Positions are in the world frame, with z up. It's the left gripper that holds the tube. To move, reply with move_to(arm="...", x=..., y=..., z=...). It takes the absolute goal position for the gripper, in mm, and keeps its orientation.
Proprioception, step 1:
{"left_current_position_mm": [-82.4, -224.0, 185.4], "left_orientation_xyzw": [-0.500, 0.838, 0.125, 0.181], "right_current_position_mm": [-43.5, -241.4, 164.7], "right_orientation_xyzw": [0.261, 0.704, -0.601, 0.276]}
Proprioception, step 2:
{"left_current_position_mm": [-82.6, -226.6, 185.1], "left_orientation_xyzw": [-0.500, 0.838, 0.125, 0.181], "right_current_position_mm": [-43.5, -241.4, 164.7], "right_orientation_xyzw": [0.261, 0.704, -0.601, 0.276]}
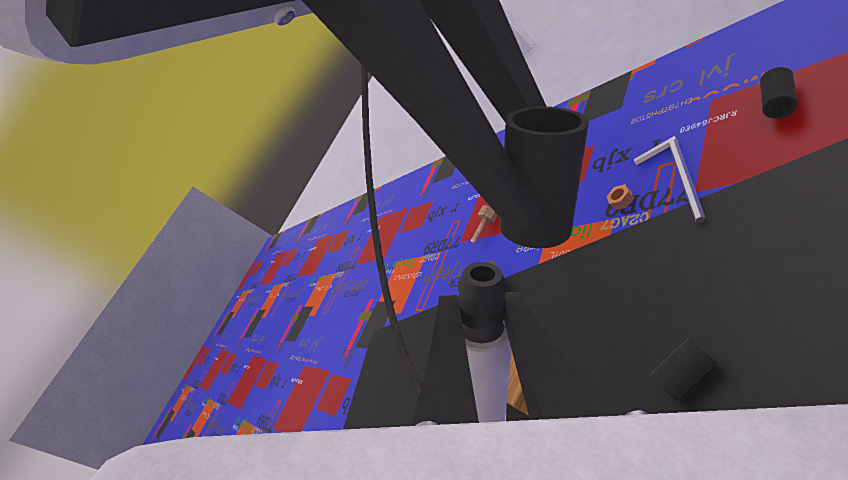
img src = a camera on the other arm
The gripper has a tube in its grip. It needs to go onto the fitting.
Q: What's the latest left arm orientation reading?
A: [-0.500, 0.838, 0.125, 0.181]
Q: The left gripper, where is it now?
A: [-82.6, -226.6, 185.1]
